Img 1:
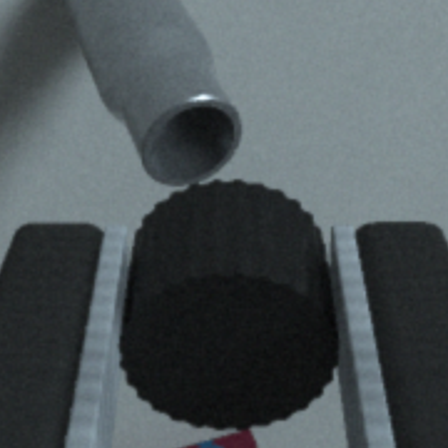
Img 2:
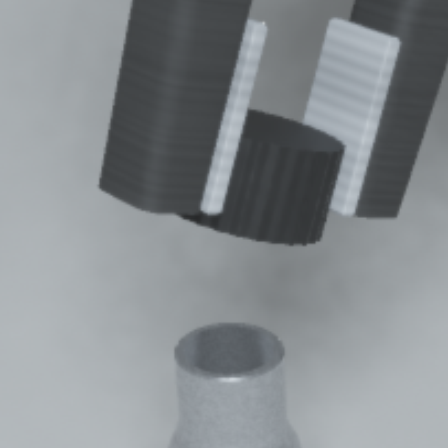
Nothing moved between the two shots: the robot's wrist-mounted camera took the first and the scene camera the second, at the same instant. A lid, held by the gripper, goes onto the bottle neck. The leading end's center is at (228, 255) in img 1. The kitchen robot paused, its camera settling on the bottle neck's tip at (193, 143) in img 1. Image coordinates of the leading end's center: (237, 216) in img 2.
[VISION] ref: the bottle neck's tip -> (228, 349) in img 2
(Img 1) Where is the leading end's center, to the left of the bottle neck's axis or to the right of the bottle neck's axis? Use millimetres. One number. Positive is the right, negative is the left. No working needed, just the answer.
-2.2
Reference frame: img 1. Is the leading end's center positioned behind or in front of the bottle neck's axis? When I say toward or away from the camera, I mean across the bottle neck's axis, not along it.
in front
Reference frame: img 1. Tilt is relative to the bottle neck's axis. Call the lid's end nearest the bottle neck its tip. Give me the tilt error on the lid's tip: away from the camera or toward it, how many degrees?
Away from the camera, 8°
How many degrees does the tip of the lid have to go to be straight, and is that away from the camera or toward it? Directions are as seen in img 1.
8°, toward the camera
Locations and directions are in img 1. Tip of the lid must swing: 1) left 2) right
1
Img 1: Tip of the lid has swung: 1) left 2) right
2
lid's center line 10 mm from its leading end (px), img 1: (229, 340)
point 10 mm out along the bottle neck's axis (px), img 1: (222, 198)
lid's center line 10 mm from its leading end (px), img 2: (257, 138)
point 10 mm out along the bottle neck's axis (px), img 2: (225, 280)
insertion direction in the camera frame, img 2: [0.11, 0.91, 0.40]
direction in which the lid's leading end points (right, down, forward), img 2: [-0.21, 0.96, 0.21]
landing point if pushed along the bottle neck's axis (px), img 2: (243, 342)
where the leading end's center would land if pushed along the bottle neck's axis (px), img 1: (175, 147)
